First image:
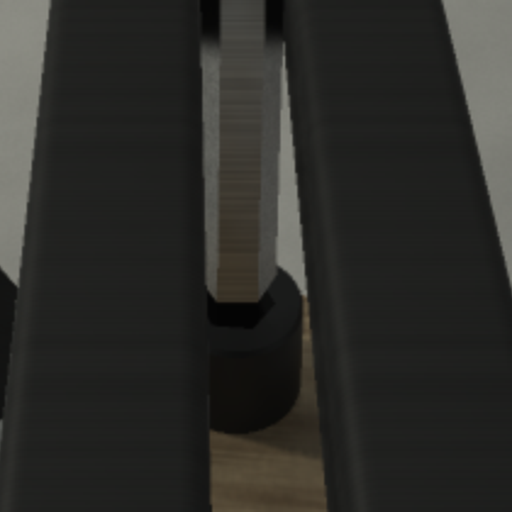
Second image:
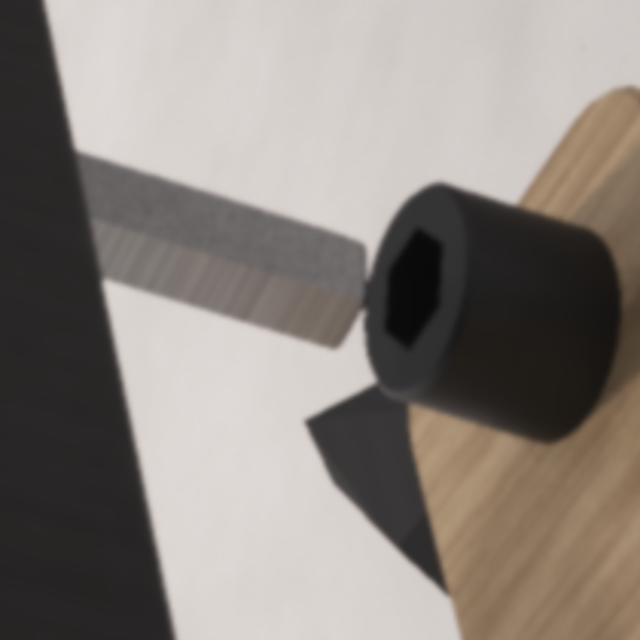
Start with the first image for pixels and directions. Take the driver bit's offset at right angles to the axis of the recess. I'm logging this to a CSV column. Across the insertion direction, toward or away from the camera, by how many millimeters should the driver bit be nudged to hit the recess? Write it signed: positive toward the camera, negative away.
-2.7
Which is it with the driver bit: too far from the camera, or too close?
Too close to the camera, 2.7 mm.
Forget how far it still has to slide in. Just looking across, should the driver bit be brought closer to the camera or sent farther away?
farther away
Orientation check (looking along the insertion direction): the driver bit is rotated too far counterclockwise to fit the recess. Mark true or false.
True
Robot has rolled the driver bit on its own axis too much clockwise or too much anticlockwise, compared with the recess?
anticlockwise
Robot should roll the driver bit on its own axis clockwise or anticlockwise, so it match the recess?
clockwise
